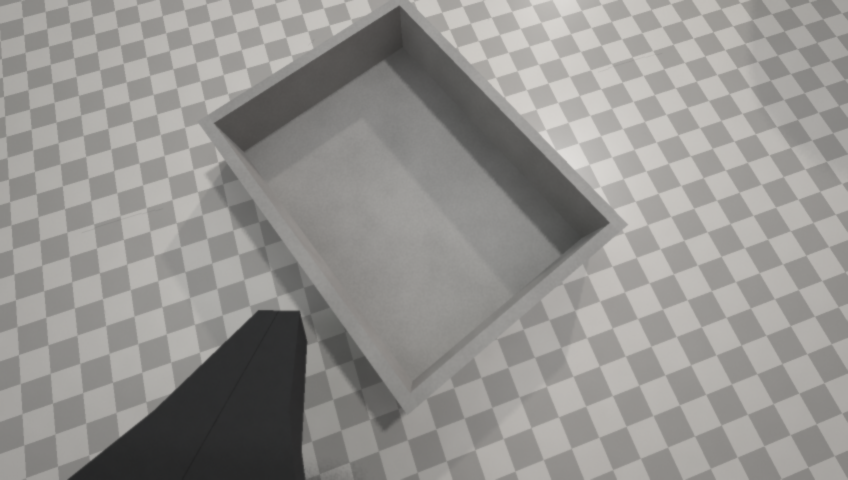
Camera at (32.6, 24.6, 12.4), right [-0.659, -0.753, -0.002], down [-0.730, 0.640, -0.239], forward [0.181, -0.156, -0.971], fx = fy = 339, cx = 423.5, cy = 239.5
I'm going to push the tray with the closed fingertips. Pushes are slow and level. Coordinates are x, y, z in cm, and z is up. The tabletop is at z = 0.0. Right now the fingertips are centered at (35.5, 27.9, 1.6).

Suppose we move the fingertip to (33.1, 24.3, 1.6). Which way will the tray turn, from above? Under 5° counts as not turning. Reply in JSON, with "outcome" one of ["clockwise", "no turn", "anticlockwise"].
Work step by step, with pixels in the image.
The push goes from (284, 323) to (422, 303).
In the image, it goes mostly right.
The center of mass is at (406, 189). Projected to the push's height, it's at (405, 179).
The push's line passes below the center of mass.
Pushing right, below the center of mass, turns it counterclockwise.
Answer: {"outcome": "anticlockwise"}

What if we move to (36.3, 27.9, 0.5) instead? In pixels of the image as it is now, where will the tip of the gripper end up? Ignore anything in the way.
(282, 304)

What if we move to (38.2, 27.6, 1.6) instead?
(241, 253)
